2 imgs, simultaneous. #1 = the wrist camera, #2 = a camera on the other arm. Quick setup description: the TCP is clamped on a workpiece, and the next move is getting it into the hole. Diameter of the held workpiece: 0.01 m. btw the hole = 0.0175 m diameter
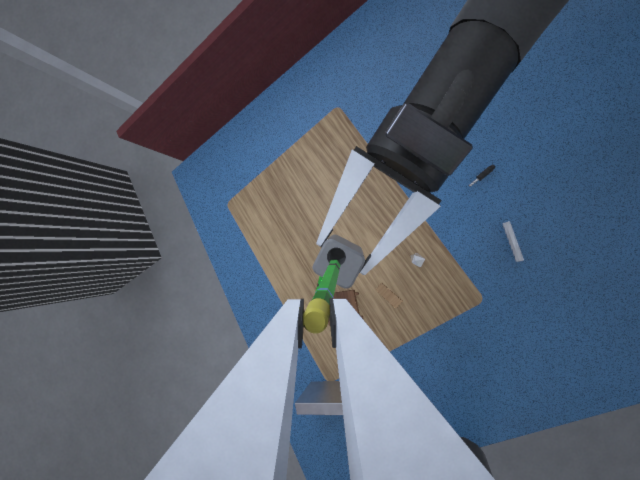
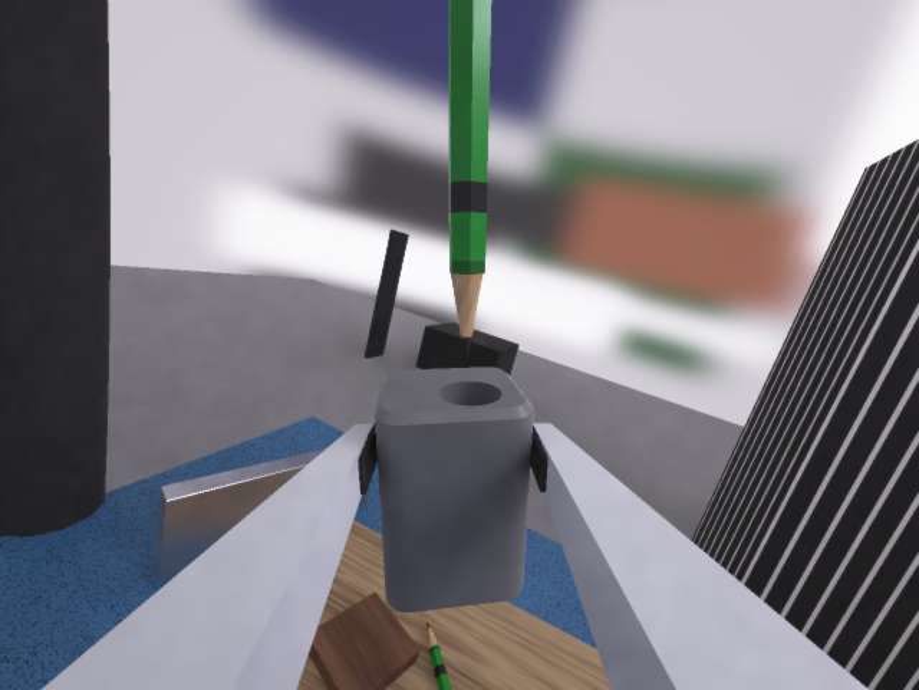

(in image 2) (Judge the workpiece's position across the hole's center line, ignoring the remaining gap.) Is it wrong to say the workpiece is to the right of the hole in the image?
Yes

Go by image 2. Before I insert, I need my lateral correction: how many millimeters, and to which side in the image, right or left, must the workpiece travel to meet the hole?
1 mm, right

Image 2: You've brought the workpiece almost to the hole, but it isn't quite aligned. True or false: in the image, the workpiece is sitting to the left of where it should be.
True
